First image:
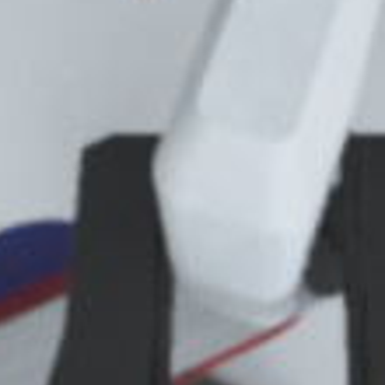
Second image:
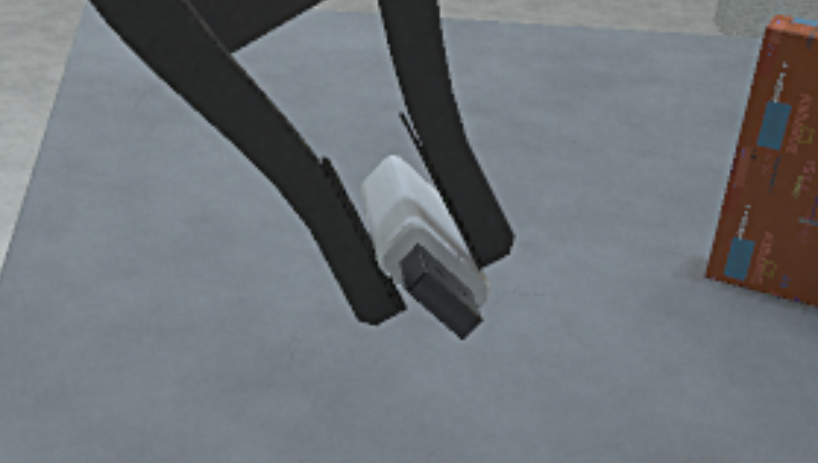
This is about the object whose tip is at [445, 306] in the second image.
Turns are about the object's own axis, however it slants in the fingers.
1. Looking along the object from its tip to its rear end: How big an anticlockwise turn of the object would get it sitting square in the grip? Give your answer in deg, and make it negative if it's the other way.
-18.9
